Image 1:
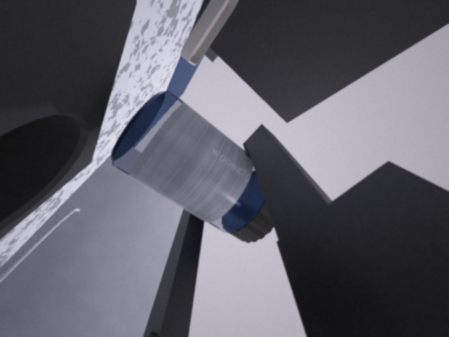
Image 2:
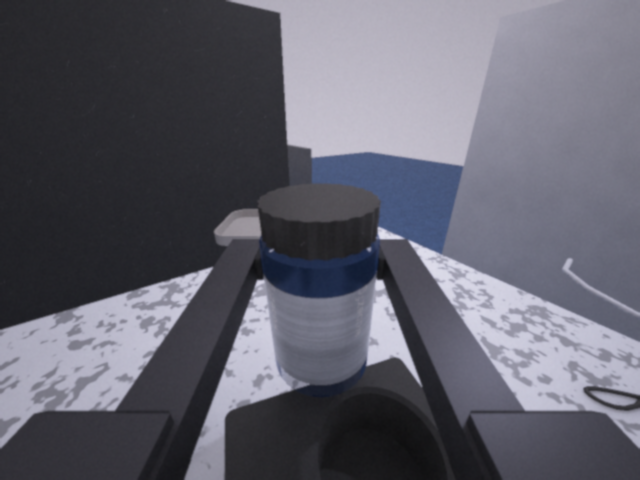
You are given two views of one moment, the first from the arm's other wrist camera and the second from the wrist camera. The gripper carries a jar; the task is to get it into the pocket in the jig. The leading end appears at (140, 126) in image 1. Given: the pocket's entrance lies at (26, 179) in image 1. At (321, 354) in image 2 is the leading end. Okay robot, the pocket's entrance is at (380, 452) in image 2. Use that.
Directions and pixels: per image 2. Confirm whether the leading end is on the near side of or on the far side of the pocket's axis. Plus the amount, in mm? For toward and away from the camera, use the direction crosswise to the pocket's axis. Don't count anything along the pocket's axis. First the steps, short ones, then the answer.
Image 2: leading end at (321, 354), pocket at (380, 452)
Image 1: leading end at (140, 126), pocket at (26, 179)
Let g be the gap along the axis, d the offset away from image 2's camera, and s the offset to the right in image 2
s ≈ -28.2 mm
In image 2 it looks 24.6 mm out along the axis: 0.43 g + 0.87 d + 0.23 s = 24.6
In image 1 it looks 13.5 mm out along the axis: 0.94 g + 0.26 d + 0.23 s = 13.5
Solving: g = 13.2 mm, d = 29.2 mm
Answer: 29.2 mm to the far side
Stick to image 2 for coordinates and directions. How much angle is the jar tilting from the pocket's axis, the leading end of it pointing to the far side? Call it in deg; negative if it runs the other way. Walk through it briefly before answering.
Leading end at (321, 354)
50 mm back along its center line: (320, 266)
If it were straight, that would be at (321, 265)
The difference has a component of 1.0 px to the near side
At about 1.42 px/mm, that's 1.0 / 1.42 = 0.7 mm
Its back end leans asin(0.7 / 50) = 1° that way, so its leading end points to the far side
Answer: +1
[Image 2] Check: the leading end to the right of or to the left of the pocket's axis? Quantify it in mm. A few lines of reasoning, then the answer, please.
Leading end at (321, 354), pocket at (380, 452)
Gap along the axis ≈ 13.3 mm
Pushed straight in, it lands at (321, 372)
Its miss has a component of 64.5 px left
Scale that way ≈ 2.29 px/mm
Offset = 64.5 / 2.29 = 28.2 mm
Answer: 28.2 mm left
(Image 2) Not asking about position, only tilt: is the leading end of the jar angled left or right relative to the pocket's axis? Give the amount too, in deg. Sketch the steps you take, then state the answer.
Leading end at (321, 354)
50 mm back along its center line: (320, 266)
If it were straight, that would be at (321, 265)
The difference has a component of 1.4 px left
At about 2.53 px/mm, that's 1.4 / 2.53 = 0.6 mm
Its back end leans asin(0.6 / 50) = 1° that way, so its leading end points right
Answer: 1 degree right
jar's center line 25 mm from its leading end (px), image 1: (184, 157)
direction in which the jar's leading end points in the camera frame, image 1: [-0.77, -0.57, -0.29]
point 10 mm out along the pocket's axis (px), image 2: (383, 437)
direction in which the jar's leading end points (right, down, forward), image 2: [0.01, 0.89, 0.45]
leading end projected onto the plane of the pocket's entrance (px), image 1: (113, 107)
